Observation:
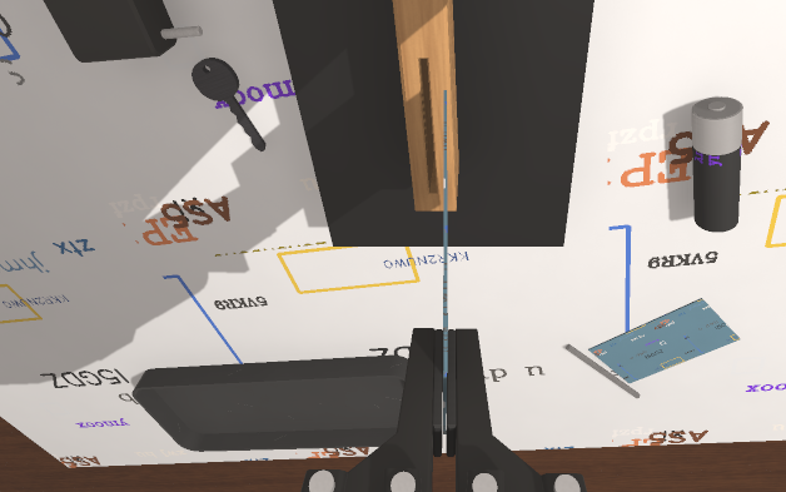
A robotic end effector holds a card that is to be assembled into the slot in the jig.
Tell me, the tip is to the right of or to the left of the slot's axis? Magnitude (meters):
Right, 0.0069 m

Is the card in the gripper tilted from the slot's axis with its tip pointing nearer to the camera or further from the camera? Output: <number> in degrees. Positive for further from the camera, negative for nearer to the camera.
-6.4

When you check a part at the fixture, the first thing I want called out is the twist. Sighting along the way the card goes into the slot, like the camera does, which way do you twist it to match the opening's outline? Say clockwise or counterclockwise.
counterclockwise

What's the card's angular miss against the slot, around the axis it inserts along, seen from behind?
3.2 degrees clockwise

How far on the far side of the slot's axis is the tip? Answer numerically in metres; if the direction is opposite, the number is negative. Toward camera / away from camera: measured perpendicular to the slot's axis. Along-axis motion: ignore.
+0.0043

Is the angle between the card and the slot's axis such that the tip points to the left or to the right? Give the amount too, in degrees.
Left, 3.8°

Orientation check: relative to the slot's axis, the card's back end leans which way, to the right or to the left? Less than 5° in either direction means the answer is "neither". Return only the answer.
neither

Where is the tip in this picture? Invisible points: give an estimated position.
(445, 154)

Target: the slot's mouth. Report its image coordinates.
(428, 132)

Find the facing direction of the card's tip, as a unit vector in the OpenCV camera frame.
[0.01, -0.68, 0.73]

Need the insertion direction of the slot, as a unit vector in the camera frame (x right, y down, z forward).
[0.06, -0.59, 0.81]

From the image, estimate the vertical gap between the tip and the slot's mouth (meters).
0.0060 m

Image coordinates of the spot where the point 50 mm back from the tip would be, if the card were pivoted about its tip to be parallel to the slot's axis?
(435, 251)

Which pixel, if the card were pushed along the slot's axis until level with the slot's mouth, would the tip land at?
(445, 145)

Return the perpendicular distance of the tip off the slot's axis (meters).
0.0082 m
